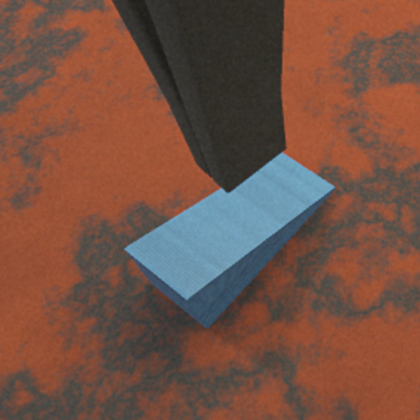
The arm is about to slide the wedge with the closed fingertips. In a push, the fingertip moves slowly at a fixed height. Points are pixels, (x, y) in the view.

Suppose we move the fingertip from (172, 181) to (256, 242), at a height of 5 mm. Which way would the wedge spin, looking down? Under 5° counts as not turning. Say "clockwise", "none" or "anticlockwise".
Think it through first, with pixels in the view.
In the view, it goes mostly right.
The center of mass is at (223, 242). Projected to the push's height, it's at (226, 250).
The push's line passes above the center of mass.
Pushing right, above the center of mass, turns it clockwise.
Answer: clockwise
